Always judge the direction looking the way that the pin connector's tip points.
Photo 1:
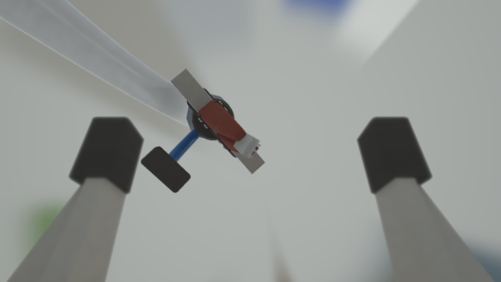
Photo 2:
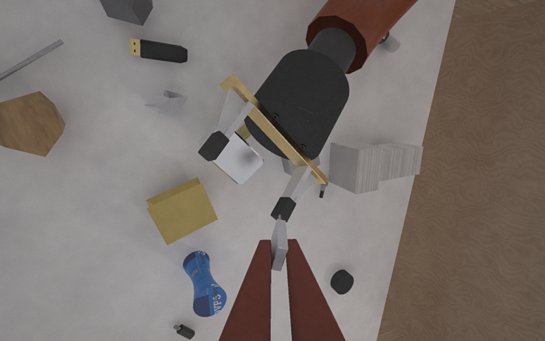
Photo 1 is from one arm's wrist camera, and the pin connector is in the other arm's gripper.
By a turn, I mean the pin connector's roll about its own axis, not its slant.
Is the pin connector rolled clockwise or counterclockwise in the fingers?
clockwise

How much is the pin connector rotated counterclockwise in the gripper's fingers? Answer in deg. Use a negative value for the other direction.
-17.4
